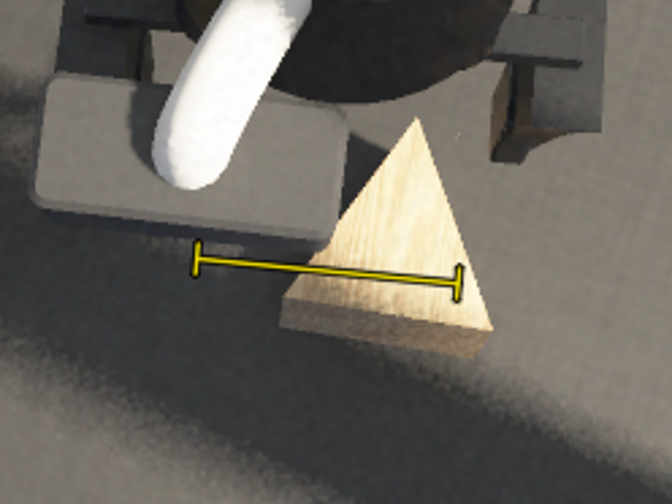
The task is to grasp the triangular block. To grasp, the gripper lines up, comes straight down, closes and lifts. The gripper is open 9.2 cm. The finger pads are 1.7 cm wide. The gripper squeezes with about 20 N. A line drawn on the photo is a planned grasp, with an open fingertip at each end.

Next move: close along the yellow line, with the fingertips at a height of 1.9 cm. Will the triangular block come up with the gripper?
No
